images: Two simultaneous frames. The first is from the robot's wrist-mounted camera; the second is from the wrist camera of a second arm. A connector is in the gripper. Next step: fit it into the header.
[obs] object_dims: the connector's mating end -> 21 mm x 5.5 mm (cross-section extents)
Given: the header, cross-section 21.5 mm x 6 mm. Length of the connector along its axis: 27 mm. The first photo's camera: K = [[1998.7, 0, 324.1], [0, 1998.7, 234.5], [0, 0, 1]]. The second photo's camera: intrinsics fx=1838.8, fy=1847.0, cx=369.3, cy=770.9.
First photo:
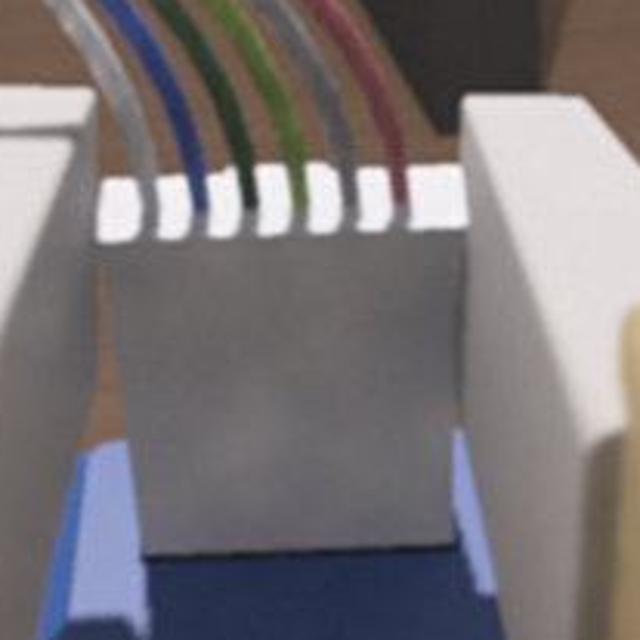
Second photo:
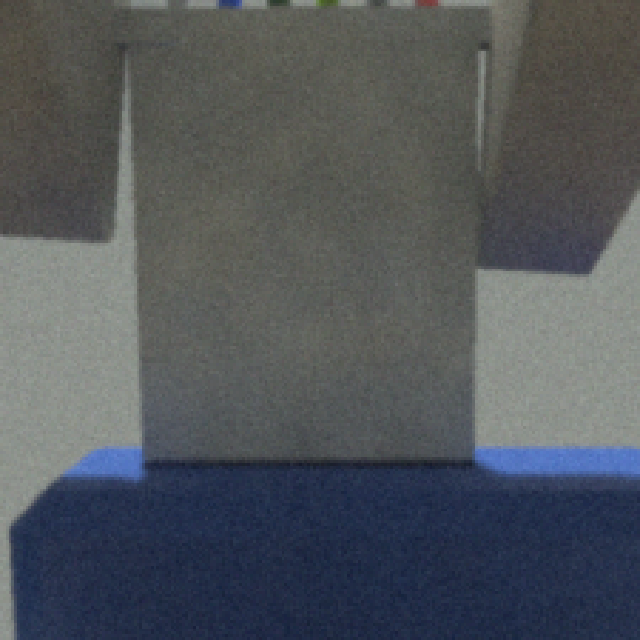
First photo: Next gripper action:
It's lined up and straight, so guide it straight in.
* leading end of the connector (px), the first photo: (298,522)
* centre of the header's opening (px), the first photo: (298,525)
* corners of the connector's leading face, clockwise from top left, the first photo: (146,500), (450,488), (455,545), (141,557)
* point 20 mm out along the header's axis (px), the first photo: (283,294)
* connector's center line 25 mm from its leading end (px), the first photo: (277,226)
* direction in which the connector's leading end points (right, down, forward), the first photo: [0.04, 0.80, 0.59]
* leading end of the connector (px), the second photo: (309,458)
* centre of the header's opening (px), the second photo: (309,461)
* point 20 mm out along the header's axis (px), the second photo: (307,134)
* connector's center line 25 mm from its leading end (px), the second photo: (304,43)
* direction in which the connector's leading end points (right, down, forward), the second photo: [0.00, 0.96, 0.28]
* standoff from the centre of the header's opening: 0.2 mm
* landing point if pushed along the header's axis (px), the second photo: (310,461)
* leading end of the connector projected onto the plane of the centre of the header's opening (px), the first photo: (298,524)
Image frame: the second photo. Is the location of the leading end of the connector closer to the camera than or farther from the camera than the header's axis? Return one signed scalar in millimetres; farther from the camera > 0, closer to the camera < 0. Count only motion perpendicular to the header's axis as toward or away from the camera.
0.1
